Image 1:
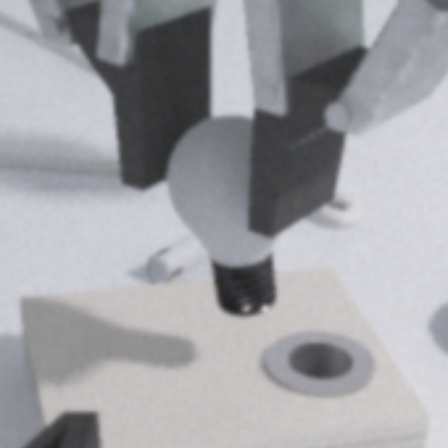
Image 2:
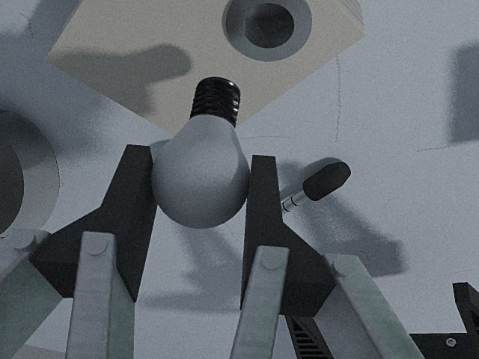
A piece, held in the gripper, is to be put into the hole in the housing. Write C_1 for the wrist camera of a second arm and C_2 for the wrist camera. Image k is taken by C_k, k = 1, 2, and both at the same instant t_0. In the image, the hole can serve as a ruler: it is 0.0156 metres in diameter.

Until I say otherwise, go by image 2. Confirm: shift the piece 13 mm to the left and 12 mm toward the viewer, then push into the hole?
No. That move goes the wrong way. Swing the piece's rear end 4° to the right and 9° toward the viewer, pivoting on its leading end. Move the piece 13 mm to the right and 12 mm toward the viewer. Then guide it straight in.
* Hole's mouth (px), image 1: (320, 360)
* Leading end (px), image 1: (247, 300)
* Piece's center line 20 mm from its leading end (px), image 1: (237, 223)
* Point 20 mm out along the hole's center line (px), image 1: (327, 286)
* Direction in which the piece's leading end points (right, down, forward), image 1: [0.07, 0.76, 0.65]
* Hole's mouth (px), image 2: (268, 26)
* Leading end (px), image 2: (218, 90)
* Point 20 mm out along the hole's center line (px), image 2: (266, 70)
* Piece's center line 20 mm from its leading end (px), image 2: (207, 146)
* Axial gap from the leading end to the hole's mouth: 17 mm
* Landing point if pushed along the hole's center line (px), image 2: (223, 55)
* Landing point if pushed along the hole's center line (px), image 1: (244, 362)
